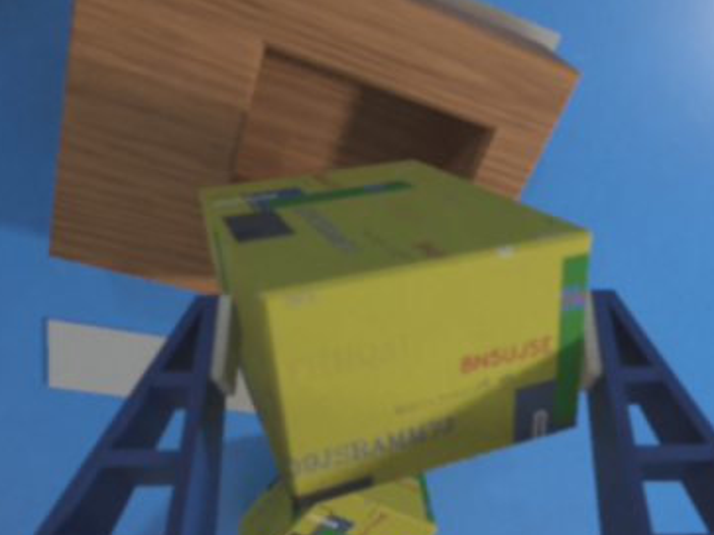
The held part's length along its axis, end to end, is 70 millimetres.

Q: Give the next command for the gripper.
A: Tilt the held part's tail end 15 degrees to the left and 10 degrees further from the camera, pivoting on its leading end. Twist it 22 degrees clockwise, as seen from its tail end. Shift the held part 11 mm to the right and 11 mm nearer to the camera. Then slide it straight in.
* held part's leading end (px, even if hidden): (319, 247)
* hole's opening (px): (355, 172)
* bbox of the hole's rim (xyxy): [222, 47, 490, 270]
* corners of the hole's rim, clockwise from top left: (264, 47), (490, 130), (426, 270), (222, 213)
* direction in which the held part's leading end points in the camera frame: [-0.36, -0.39, 0.85]
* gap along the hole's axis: 18 mm
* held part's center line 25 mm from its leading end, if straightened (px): (323, 303)
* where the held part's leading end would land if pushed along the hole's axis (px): (317, 215)
